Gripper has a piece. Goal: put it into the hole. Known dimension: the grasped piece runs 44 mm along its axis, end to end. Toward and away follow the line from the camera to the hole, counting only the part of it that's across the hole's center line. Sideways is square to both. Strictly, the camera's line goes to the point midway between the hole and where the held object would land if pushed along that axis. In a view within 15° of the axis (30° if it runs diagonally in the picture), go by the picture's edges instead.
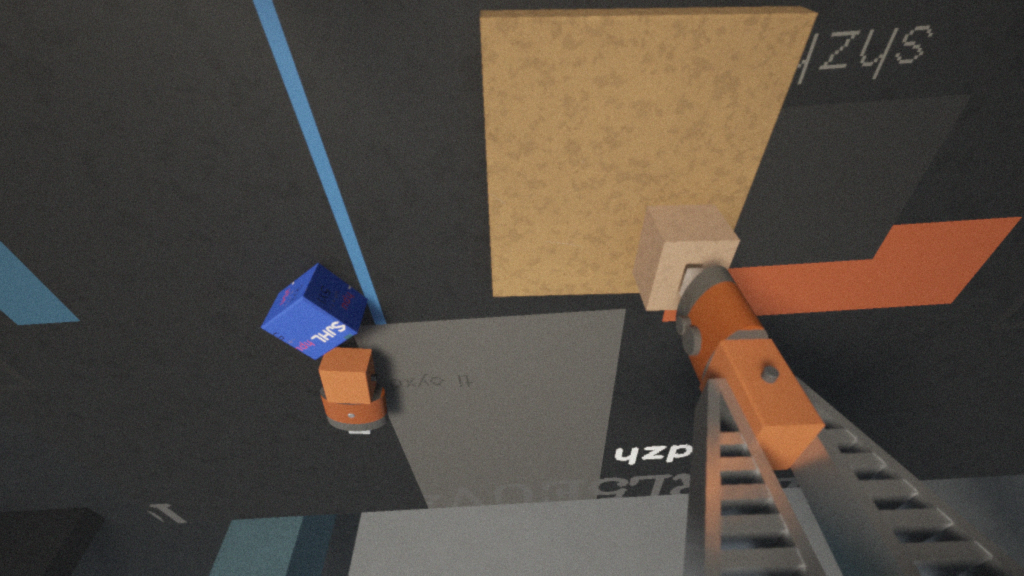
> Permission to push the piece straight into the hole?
Yes. It's lined up and straight, so push it straight in.

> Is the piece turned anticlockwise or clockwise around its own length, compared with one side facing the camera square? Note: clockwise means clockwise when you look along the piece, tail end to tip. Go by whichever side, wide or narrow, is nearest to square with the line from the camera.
Clockwise
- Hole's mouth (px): (690, 277)
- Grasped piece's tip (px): (690, 280)
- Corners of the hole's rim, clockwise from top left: (685, 263), (703, 263), (693, 290), (677, 291)
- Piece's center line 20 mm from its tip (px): (721, 341)
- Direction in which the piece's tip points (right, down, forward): [-0.04, -0.66, 0.75]
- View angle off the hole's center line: 45.8°
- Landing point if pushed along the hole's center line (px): (689, 277)
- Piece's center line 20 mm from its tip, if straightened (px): (721, 342)
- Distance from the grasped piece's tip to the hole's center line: 0.2 mm
